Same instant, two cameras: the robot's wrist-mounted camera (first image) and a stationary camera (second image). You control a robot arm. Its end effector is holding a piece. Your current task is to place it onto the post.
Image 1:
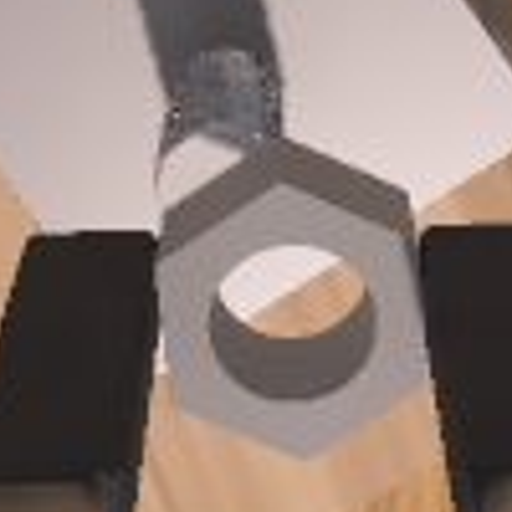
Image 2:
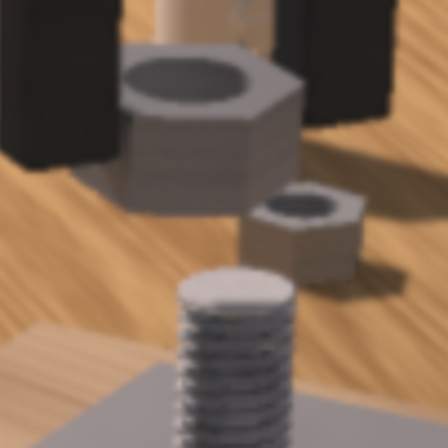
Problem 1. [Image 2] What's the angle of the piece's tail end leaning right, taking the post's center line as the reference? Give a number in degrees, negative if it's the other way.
1

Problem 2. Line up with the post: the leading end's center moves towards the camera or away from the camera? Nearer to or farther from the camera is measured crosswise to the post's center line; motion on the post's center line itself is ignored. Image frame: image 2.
Away

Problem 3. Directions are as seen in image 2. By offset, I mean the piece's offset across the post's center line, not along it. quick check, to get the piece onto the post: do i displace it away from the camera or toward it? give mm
away from the camera, 1.9 mm

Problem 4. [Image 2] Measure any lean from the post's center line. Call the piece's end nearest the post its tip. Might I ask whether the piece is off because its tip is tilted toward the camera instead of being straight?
No

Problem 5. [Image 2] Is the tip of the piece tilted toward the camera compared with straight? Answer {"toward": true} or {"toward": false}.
{"toward": false}

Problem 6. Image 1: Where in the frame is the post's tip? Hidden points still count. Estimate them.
(221, 189)

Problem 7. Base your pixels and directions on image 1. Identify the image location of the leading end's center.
(291, 265)

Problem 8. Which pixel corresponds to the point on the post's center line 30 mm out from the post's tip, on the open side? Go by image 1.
(207, 378)

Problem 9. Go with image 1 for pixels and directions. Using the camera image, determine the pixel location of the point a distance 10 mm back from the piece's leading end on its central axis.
(293, 323)

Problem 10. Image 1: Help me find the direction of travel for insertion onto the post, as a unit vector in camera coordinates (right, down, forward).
[-0.02, -0.23, 0.97]

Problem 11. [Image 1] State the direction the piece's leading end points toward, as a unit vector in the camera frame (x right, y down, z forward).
[-0.02, -0.18, 0.98]

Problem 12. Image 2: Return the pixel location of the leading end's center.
(182, 179)

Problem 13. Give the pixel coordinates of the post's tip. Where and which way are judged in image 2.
(237, 288)

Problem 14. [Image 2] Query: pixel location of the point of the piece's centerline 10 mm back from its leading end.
(187, 81)

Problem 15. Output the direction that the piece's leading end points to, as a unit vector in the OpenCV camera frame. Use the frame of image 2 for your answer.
[-0.02, 0.88, 0.48]

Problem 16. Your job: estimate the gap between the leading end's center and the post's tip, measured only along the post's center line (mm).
11.7

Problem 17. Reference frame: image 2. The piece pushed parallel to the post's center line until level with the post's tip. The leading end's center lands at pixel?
(179, 293)

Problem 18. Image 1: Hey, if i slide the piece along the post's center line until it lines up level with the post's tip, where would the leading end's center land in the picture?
(289, 200)
